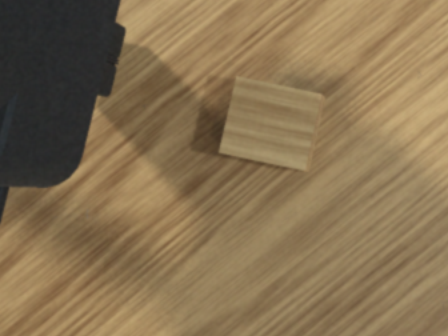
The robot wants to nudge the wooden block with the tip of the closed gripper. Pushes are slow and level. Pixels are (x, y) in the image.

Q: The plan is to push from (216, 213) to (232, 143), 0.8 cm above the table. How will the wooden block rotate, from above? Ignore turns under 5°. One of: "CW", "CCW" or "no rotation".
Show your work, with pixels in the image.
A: In the image, it goes mostly up.
The center of mass is at (273, 124).
The push's line passes left of the center of mass.
Pushing up, left of the center of mass, turns it clockwise.
Answer: CW
